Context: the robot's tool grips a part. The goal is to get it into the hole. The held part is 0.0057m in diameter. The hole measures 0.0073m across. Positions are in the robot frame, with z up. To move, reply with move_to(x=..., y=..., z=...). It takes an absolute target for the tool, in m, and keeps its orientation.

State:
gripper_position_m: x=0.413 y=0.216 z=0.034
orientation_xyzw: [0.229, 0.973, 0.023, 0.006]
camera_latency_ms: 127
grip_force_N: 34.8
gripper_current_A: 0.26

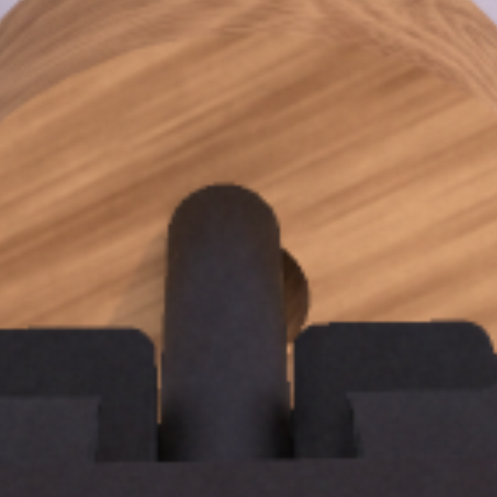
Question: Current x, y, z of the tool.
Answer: x=0.413 y=0.216 z=0.034
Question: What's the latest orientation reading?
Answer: [0.229, 0.973, 0.023, 0.006]
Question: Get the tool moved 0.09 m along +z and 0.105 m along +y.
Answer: move_to(x=0.413, y=0.321, z=0.124)
